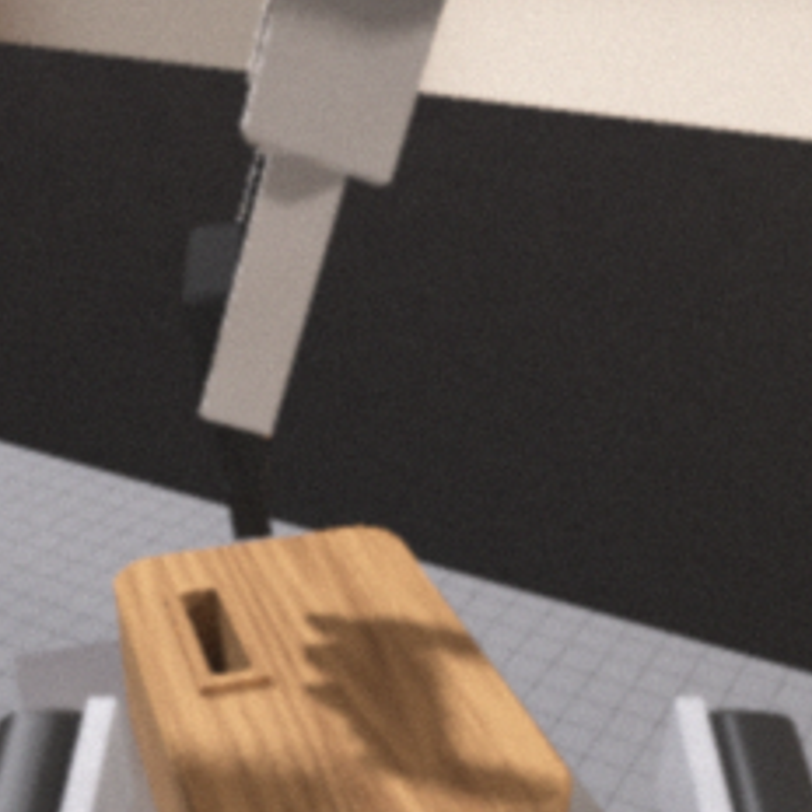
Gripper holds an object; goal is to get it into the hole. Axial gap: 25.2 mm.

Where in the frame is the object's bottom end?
(253, 501)

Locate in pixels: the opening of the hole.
(213, 629)

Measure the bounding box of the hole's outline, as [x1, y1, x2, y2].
[177, 587, 253, 677]

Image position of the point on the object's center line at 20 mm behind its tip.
(238, 405)

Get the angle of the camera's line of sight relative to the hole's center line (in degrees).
58

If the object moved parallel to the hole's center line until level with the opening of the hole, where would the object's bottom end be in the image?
(258, 614)

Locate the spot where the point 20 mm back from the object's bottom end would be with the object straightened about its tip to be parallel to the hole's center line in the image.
(249, 402)

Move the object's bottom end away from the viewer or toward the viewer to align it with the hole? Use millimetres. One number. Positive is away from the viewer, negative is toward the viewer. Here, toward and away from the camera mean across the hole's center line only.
-4.9

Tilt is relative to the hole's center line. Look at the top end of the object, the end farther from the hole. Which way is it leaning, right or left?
Left

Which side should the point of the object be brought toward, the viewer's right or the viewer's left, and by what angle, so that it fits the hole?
The viewer's left, 6°

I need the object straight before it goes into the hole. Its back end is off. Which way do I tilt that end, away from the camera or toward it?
Away from the camera.

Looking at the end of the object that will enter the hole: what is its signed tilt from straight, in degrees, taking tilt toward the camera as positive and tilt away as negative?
-3°

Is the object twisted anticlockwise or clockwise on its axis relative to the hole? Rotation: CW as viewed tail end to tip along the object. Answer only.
Clockwise

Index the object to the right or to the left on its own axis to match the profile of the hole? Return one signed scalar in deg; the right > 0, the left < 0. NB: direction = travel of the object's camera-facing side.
+15
